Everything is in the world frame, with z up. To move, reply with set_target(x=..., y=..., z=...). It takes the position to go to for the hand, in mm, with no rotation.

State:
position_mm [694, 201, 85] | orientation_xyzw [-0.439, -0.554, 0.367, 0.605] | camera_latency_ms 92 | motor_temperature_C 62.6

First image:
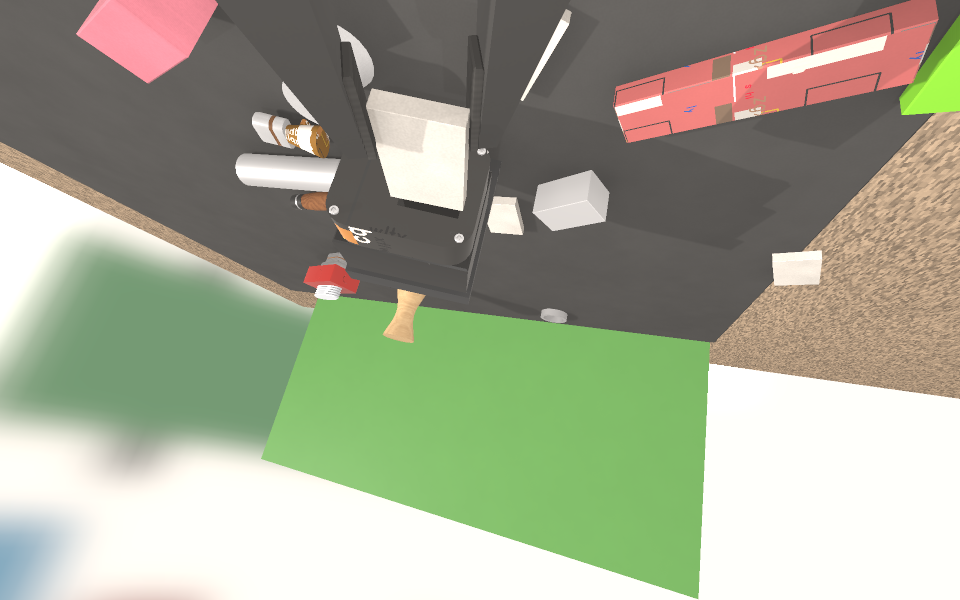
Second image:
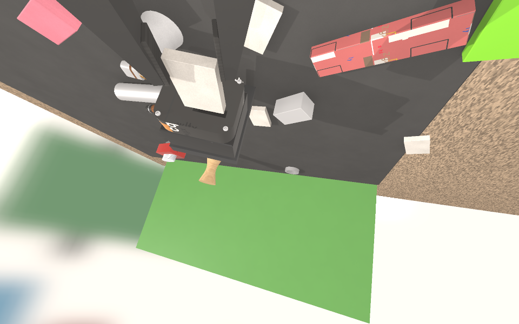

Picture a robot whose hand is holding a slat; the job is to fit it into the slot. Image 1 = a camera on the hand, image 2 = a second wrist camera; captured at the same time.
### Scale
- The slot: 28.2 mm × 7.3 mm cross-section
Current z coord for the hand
85 mm
